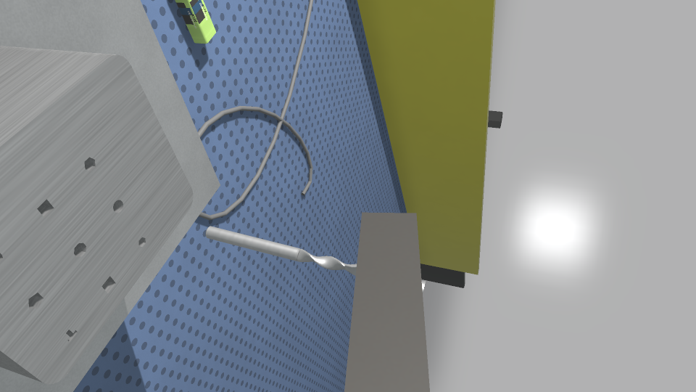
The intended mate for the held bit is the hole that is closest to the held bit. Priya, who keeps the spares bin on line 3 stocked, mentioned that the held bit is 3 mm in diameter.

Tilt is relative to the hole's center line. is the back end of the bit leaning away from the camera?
yes
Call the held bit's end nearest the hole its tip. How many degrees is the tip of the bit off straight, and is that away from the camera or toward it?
4°, toward the camera
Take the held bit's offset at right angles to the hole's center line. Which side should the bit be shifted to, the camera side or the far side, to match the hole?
The far side, 2.1 mm.
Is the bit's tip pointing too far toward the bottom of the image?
No
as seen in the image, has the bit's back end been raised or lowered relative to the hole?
it's been lowered.
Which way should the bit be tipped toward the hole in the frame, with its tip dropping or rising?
dropping
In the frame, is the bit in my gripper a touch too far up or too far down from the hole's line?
down
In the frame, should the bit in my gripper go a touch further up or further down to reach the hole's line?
up
